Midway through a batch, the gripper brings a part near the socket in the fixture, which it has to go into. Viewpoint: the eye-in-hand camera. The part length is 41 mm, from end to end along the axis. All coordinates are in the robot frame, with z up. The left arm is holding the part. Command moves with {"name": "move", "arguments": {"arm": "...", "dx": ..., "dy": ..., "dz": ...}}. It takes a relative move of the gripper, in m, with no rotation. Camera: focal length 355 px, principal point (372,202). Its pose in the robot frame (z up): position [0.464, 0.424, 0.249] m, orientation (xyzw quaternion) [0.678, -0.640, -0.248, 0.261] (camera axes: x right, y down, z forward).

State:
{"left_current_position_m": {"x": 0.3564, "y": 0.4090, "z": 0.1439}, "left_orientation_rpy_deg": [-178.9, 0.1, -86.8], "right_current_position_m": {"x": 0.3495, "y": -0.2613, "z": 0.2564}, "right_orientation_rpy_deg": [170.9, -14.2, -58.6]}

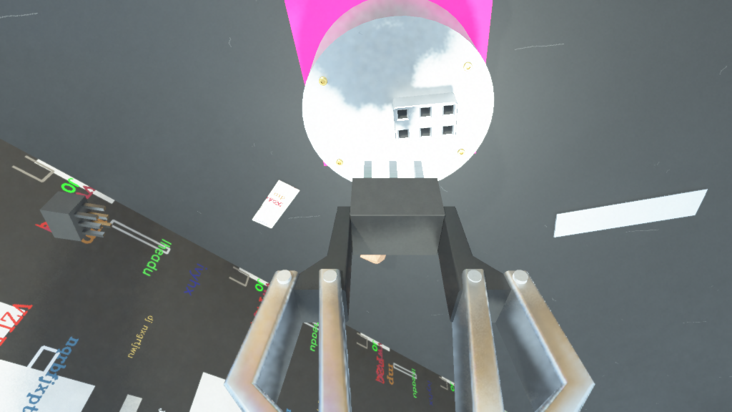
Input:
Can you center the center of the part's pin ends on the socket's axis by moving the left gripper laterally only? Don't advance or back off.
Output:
{"name": "move", "arguments": {"arm": "left", "dx": 0.0133, "dy": -0.0177, "dz": 0.0000}}
